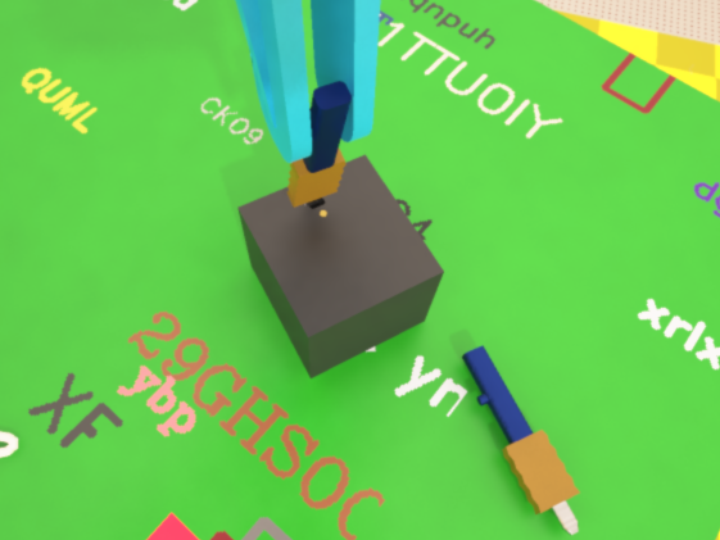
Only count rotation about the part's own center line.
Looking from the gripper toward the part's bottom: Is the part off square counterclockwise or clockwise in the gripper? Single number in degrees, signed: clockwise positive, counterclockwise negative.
0
